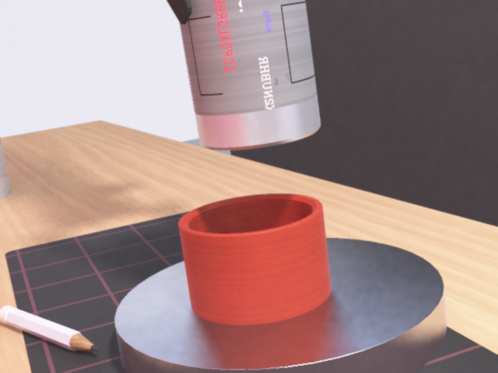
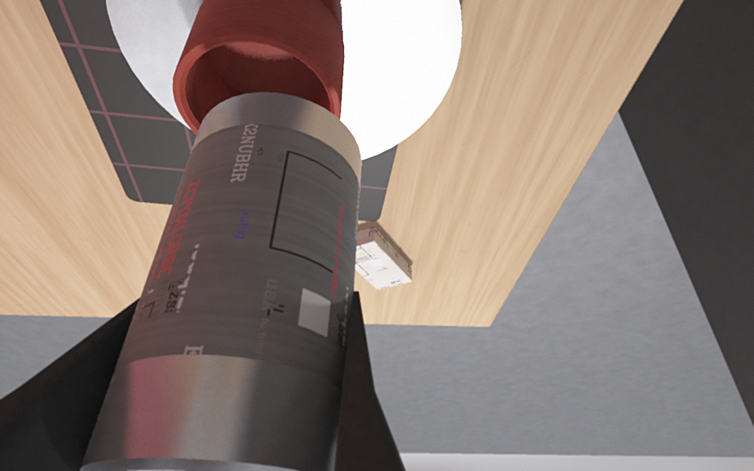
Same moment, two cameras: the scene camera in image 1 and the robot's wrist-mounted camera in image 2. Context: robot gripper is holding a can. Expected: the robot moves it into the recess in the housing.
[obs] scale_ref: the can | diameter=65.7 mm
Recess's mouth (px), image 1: [250, 212]
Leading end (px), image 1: [260, 136]
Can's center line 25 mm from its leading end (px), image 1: [253, 90]
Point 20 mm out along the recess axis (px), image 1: [245, 176]
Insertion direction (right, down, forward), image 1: [0.12, 0.97, 0.23]
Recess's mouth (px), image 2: [258, 108]
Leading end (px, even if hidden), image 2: [282, 154]
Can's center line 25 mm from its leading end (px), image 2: [272, 201]
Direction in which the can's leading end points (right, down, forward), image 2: [0.03, -0.81, 0.58]
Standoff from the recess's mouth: 37 mm
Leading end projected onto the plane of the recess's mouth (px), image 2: [291, 95]
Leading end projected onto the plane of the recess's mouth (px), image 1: [268, 203]

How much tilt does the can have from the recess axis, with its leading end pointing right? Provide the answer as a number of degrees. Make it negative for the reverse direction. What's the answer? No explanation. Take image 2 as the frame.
1

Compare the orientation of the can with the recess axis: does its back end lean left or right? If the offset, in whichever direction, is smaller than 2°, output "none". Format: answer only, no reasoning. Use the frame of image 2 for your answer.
none

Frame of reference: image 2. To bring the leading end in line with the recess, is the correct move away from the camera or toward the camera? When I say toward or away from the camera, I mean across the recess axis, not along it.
Away

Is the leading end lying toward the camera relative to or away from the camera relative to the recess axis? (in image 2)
Toward
